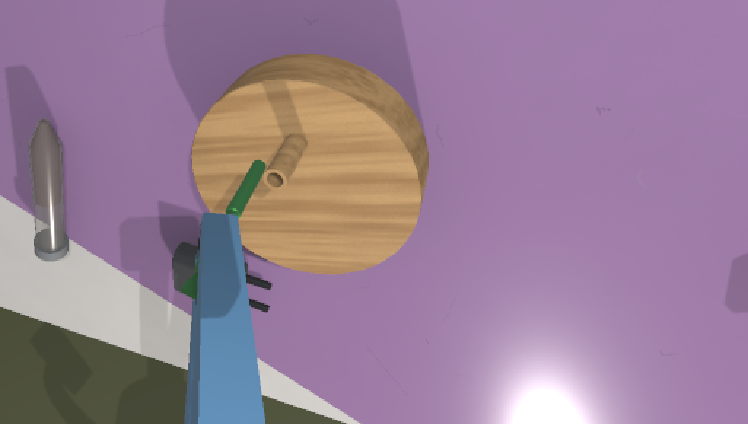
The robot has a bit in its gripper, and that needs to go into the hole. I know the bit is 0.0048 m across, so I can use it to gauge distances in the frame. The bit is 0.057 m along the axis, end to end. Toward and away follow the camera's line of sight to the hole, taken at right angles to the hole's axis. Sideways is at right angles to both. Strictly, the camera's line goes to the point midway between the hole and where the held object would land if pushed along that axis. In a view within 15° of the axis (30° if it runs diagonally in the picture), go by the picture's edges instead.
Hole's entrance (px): (275, 179)
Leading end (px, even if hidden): (259, 164)
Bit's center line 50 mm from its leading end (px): (199, 273)
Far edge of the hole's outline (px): (271, 185)
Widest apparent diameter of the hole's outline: 17 px
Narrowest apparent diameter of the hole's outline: 13 px
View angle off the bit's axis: 41°
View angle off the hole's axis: 41°
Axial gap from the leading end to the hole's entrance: 3.3 mm
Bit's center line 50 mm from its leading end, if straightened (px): (193, 267)
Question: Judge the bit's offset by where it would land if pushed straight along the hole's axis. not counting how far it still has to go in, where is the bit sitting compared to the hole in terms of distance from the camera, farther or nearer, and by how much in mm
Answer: nearer, 5.0 mm
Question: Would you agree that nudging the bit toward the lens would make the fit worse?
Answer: Yes
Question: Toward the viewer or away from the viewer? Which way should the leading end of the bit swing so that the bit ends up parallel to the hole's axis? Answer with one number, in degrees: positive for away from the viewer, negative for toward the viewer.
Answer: 1
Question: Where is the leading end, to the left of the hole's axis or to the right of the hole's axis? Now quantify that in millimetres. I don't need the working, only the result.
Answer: Left, 7.0 mm
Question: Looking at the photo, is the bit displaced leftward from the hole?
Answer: Yes
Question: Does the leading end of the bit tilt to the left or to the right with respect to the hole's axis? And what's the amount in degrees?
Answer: Left, 3°
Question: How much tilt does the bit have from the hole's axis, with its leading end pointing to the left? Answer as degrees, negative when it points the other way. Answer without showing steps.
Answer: 3
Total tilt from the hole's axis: 3°
